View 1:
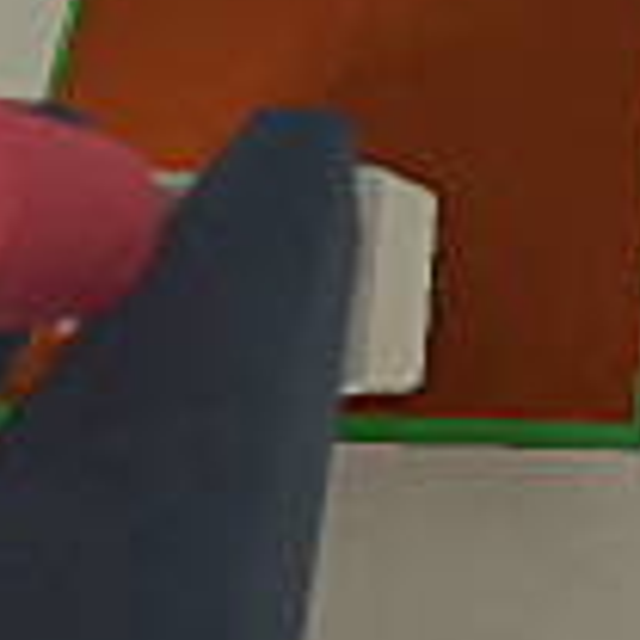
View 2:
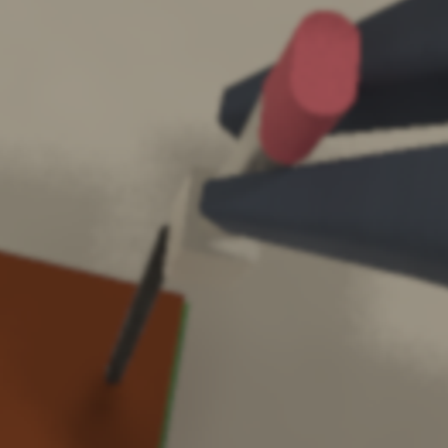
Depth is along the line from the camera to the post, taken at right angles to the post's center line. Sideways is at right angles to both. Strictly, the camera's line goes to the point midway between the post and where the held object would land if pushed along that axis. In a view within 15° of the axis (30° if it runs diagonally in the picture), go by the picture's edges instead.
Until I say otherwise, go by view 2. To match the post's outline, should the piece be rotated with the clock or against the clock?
with

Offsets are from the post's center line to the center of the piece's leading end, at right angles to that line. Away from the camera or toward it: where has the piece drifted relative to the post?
Toward it

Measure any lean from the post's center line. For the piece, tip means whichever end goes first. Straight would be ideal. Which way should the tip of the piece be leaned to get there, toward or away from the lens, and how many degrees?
Toward the lens, 12°

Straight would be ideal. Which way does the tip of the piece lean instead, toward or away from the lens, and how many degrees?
Away from the lens, 12°

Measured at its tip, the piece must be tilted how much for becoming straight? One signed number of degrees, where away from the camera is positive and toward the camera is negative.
-12°

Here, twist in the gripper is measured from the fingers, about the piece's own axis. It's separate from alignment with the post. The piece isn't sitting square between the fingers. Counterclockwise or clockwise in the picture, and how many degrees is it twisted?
Counterclockwise, 4°

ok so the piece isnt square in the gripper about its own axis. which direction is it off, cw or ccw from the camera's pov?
ccw

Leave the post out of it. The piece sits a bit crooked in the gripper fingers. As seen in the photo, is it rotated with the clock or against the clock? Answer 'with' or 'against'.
against

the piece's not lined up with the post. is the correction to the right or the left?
to the left
